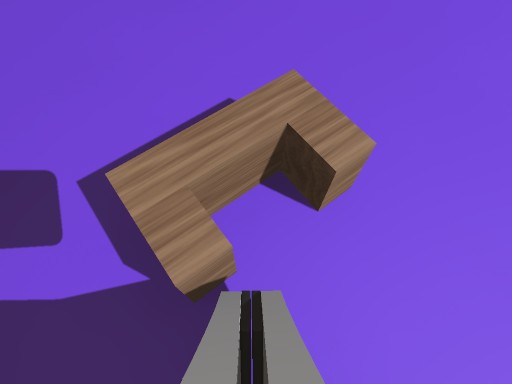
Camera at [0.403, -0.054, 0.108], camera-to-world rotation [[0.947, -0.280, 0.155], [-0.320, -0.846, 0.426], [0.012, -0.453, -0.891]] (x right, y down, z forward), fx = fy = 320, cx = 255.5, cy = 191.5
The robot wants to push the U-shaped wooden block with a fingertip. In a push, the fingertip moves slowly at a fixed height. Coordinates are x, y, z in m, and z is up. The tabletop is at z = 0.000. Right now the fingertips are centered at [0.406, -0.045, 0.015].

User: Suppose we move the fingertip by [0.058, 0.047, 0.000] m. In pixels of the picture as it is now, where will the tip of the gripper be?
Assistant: [364, 131]

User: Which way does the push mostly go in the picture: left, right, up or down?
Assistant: up

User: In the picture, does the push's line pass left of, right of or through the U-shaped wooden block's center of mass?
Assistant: Right of it

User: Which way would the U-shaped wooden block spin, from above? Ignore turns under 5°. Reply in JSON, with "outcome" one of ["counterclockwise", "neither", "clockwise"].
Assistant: {"outcome": "counterclockwise"}
